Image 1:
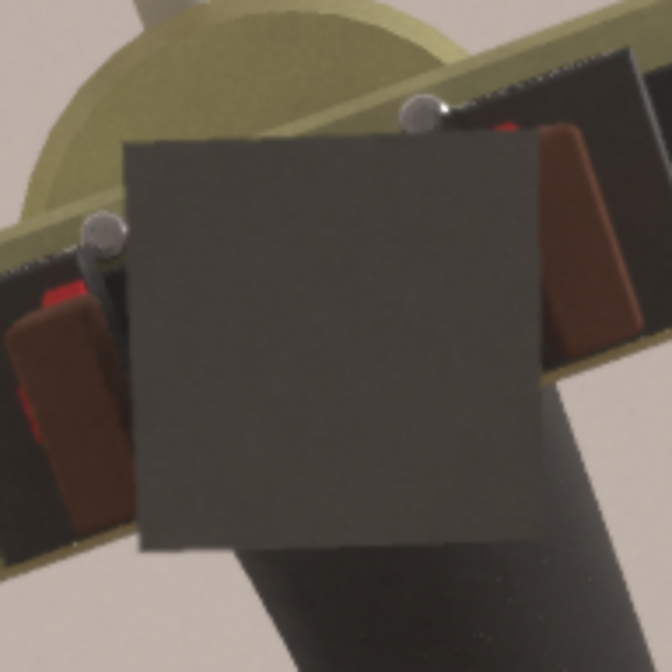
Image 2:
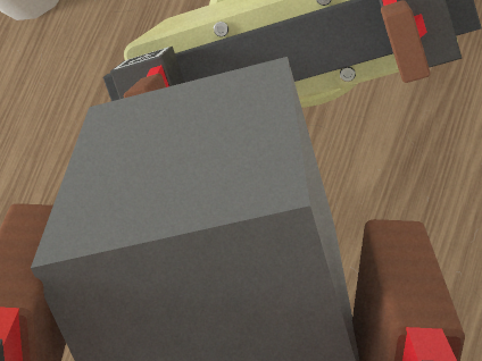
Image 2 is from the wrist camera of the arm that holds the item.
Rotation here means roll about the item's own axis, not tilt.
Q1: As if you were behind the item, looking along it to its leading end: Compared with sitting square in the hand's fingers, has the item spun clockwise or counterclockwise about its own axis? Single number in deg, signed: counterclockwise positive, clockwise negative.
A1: 18

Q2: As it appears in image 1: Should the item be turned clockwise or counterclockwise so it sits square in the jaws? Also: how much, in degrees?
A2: 18° counterclockwise

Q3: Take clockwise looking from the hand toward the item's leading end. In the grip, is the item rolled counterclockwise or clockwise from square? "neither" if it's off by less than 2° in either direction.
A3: Counterclockwise

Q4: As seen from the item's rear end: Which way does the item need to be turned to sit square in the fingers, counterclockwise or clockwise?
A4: Clockwise
